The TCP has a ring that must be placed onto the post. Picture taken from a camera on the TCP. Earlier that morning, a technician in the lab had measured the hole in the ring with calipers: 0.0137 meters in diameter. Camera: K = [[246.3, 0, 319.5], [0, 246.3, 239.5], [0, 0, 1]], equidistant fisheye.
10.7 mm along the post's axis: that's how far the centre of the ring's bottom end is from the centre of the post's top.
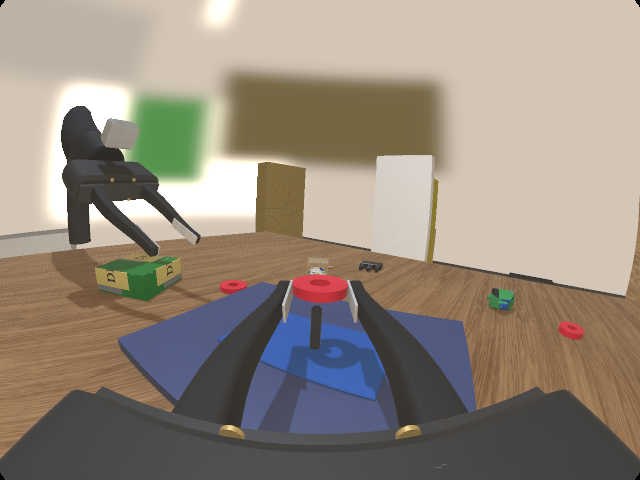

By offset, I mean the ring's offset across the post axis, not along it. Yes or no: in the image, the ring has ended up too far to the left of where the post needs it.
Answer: No
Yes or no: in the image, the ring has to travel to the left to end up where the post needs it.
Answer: Yes
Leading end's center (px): (319, 292)
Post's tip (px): (316, 307)
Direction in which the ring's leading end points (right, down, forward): [-0.05, 0.99, 0.15]
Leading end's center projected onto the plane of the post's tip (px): (318, 307)
